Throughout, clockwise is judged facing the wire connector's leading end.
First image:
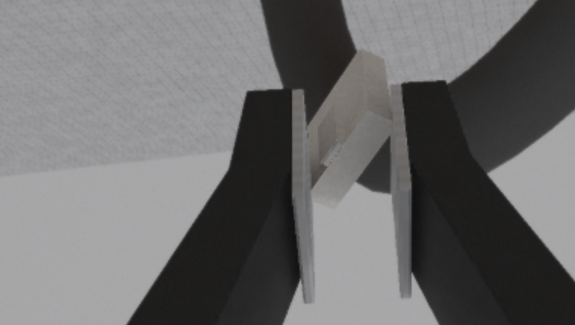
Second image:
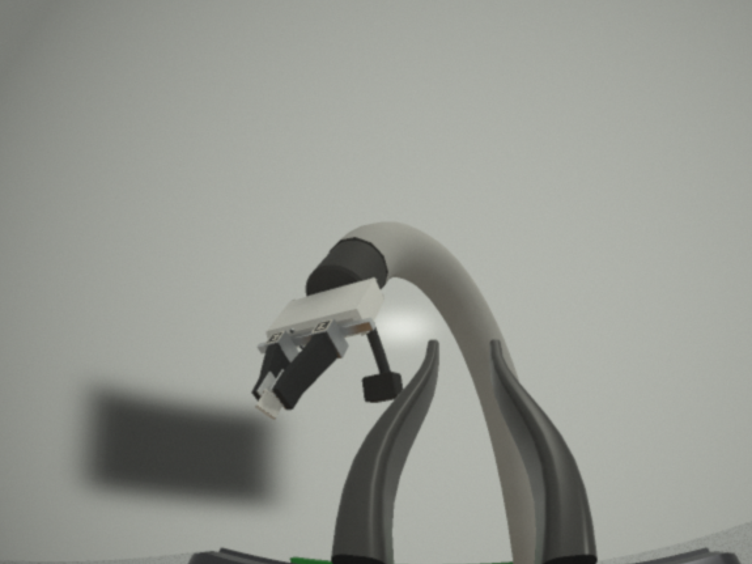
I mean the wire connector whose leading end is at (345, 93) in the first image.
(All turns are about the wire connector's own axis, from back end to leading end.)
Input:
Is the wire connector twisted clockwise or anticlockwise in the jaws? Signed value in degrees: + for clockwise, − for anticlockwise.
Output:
-32
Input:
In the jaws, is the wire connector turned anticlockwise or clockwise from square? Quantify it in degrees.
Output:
anticlockwise, 32°
